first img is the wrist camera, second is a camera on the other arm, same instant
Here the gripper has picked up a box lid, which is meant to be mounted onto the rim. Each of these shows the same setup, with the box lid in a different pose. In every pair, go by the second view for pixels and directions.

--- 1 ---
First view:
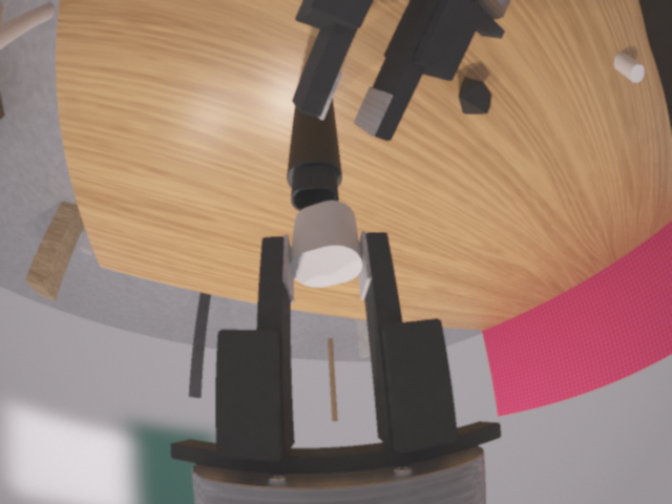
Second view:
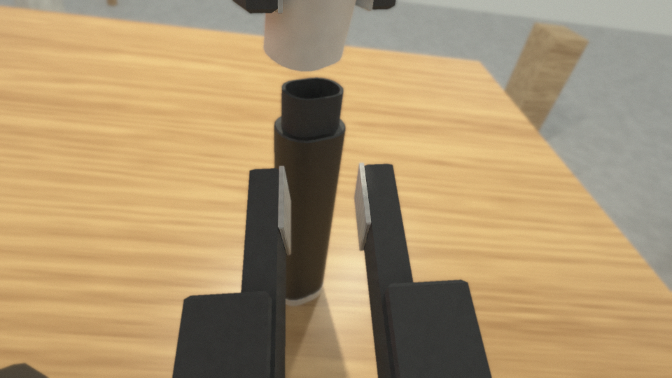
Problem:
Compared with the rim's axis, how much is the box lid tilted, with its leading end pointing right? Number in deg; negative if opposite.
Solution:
-6.0
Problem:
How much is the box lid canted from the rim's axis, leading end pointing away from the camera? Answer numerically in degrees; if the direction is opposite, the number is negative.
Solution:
9.0
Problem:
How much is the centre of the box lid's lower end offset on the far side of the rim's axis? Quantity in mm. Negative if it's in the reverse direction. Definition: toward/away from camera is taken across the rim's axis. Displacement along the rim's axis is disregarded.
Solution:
-1.8
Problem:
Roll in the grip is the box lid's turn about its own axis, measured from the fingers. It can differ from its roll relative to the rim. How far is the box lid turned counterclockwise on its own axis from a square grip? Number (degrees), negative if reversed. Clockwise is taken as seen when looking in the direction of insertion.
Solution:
19.7
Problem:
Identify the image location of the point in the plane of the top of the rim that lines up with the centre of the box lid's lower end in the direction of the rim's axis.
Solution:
(301, 89)
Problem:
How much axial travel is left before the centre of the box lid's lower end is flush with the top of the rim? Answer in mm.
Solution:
13.4 mm

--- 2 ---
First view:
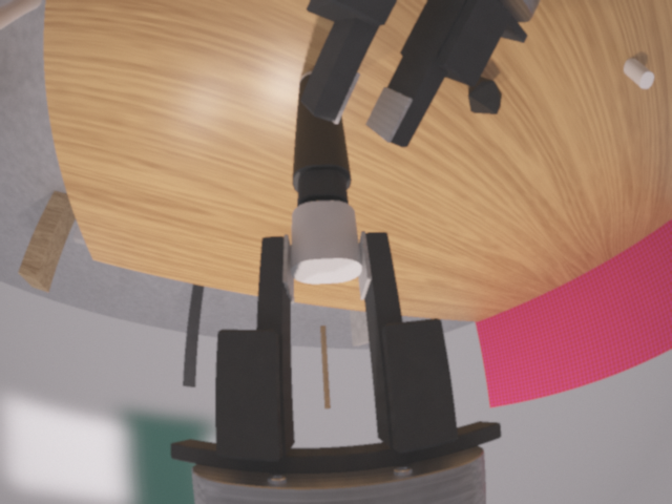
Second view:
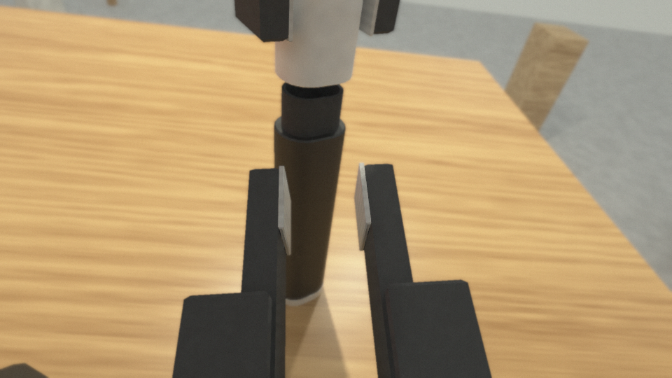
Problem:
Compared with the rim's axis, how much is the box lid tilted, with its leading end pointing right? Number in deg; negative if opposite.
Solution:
0.0
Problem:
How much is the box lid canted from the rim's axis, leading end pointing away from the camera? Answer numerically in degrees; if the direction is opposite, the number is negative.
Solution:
0.0
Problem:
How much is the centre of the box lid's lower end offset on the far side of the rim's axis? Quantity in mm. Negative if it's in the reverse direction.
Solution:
0.0
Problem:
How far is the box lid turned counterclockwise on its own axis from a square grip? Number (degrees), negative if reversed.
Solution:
0.0
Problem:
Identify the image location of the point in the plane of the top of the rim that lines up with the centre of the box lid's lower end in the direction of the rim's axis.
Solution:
(313, 88)
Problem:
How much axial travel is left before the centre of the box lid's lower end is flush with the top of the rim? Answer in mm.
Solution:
5.5 mm

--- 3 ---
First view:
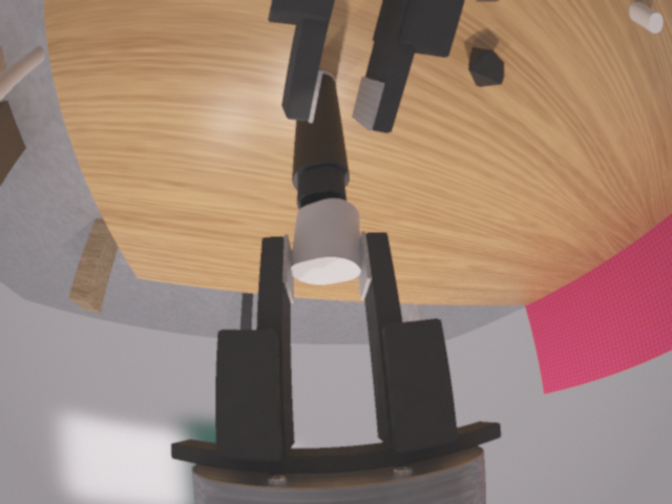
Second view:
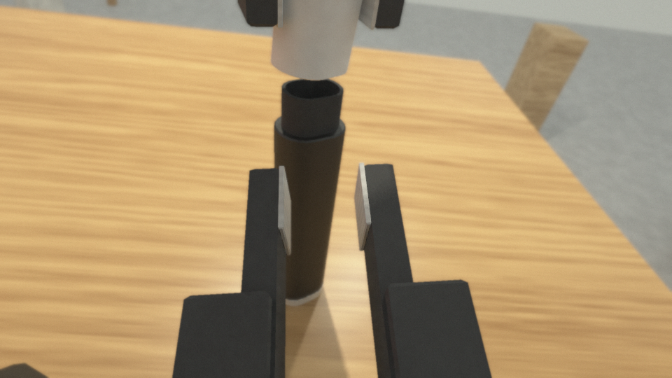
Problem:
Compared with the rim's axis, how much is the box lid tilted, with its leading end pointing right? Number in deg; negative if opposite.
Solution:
-4.6
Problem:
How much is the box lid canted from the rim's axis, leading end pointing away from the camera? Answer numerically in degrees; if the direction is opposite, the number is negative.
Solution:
-2.3
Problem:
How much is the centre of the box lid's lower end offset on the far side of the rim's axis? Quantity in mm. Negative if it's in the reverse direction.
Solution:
-2.2
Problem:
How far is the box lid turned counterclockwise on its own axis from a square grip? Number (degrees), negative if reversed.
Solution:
29.1
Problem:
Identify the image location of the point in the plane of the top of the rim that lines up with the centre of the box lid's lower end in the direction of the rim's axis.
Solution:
(308, 90)
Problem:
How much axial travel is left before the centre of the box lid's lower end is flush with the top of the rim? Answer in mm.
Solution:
8.7 mm

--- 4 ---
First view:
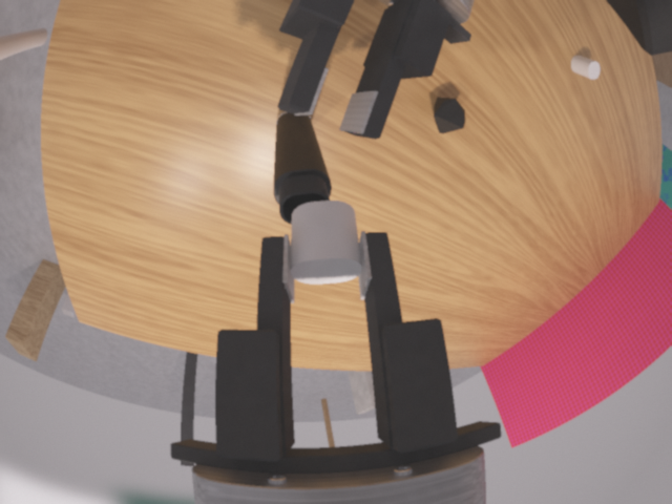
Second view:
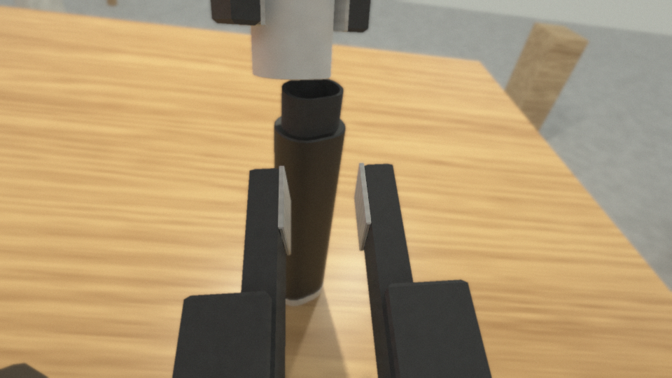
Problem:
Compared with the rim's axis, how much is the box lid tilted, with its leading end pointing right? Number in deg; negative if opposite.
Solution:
1.9
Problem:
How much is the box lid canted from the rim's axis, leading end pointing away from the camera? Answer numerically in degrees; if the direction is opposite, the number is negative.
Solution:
-16.6
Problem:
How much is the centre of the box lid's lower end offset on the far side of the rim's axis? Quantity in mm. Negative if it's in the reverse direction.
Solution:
-1.5
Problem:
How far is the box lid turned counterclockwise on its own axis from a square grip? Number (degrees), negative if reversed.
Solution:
4.6
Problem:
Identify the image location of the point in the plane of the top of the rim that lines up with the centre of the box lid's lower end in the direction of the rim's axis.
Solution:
(292, 88)
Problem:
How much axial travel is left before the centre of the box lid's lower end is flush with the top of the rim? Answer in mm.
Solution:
4.5 mm

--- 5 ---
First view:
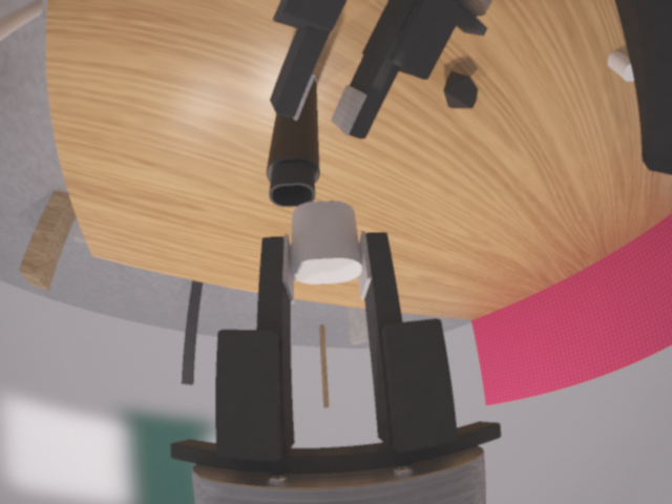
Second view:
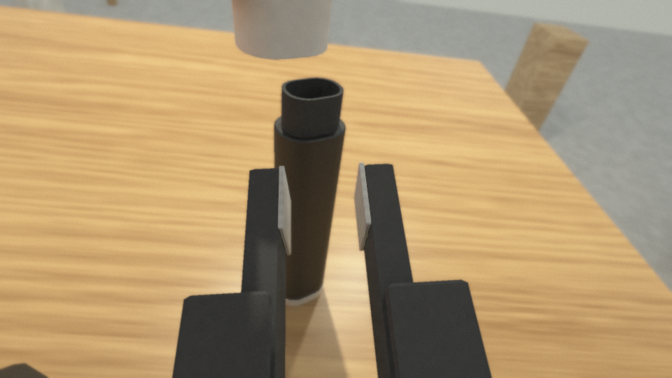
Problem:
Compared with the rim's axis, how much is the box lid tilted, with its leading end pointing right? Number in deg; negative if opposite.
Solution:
0.1
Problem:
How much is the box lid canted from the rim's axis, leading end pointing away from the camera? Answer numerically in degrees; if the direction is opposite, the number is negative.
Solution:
0.0
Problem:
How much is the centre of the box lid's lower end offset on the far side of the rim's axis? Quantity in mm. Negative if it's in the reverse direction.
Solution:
-11.7
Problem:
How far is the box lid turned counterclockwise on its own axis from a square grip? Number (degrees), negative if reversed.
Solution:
0.0
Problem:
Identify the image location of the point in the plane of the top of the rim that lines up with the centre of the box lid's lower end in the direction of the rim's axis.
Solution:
(281, 100)
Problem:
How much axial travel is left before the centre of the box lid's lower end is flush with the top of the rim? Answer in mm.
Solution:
17.9 mm

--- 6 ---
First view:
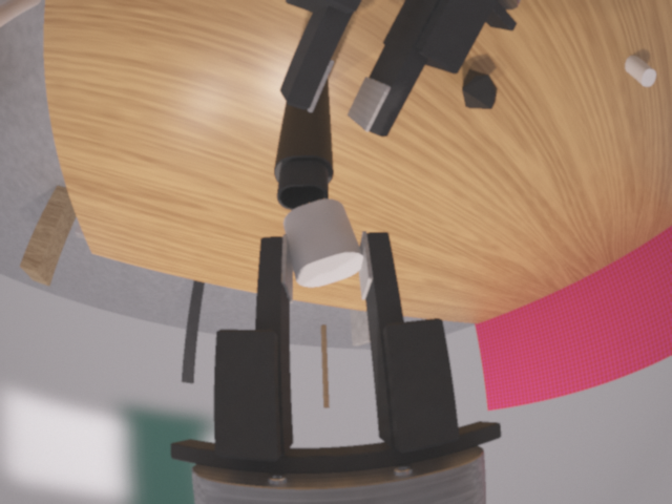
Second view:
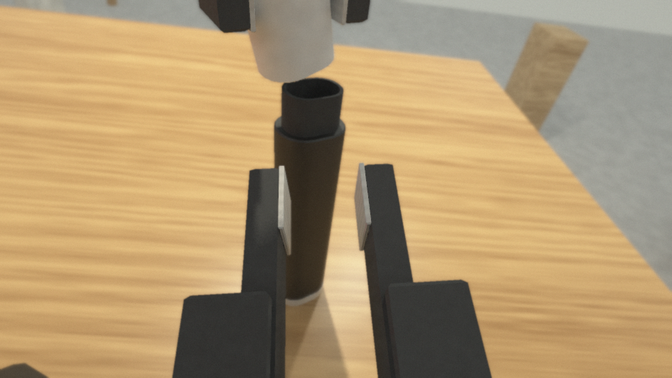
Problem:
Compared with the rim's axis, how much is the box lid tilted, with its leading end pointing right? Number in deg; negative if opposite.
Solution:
10.8
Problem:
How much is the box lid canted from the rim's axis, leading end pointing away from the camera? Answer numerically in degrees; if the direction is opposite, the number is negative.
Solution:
7.9
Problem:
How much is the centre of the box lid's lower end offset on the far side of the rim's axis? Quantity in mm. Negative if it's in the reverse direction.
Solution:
1.3
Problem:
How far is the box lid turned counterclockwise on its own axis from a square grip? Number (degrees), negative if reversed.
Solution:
10.0
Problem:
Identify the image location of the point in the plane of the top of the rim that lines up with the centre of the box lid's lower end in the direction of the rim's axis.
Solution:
(295, 85)
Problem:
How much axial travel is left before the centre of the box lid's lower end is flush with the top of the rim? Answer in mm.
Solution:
8.2 mm
